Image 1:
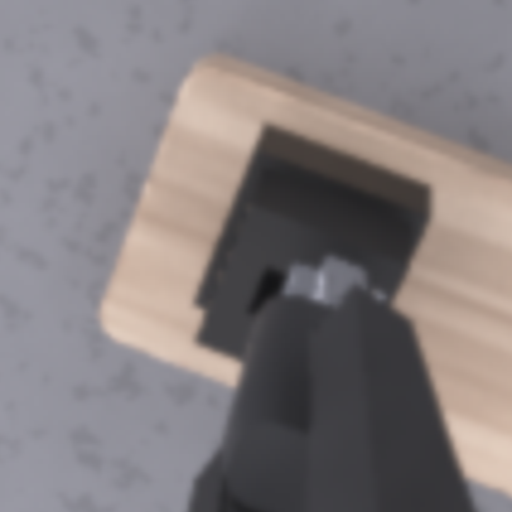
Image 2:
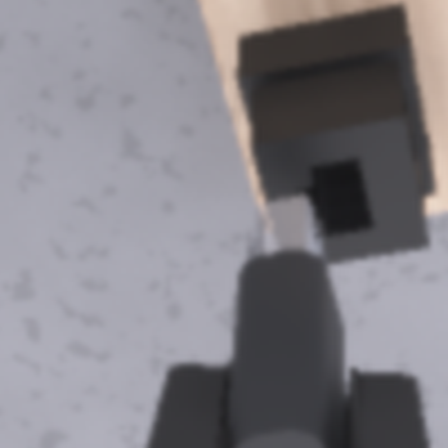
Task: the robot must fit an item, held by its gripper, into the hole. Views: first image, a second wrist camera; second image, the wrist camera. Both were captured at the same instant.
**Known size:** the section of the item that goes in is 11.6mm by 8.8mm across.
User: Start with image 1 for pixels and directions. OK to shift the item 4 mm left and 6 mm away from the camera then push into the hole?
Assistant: Yes. It's already straight, so go ahead.
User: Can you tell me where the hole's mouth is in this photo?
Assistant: (299, 306)
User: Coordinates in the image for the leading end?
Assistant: (330, 300)
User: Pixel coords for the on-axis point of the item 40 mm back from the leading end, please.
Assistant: (307, 448)
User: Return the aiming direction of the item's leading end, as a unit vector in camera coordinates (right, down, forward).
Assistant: [0.21, -0.42, 0.88]
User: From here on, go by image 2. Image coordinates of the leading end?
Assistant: (293, 233)
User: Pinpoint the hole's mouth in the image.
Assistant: (341, 198)
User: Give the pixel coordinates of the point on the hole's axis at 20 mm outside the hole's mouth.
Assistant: (345, 284)
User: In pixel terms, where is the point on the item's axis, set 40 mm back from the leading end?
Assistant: (288, 438)
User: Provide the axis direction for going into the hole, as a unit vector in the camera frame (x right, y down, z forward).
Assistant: [0.01, -0.63, 0.78]
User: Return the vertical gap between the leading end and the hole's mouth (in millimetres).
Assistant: 10 mm
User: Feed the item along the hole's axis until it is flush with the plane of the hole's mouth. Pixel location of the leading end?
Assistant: (293, 191)
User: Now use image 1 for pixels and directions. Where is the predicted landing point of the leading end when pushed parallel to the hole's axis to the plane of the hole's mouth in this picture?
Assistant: (335, 271)
